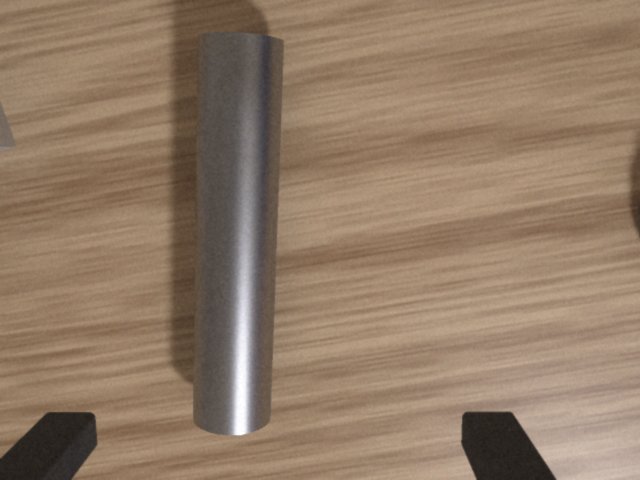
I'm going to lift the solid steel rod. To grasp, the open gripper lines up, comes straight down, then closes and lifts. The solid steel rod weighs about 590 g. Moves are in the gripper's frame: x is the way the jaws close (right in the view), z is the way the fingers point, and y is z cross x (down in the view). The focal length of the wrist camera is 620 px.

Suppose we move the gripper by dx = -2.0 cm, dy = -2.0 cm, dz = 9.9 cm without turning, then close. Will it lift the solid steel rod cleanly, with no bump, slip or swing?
Yes

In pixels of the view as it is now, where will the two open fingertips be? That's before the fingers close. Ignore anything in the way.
(141, 239) and (342, 238)

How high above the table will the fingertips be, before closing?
1.1 cm
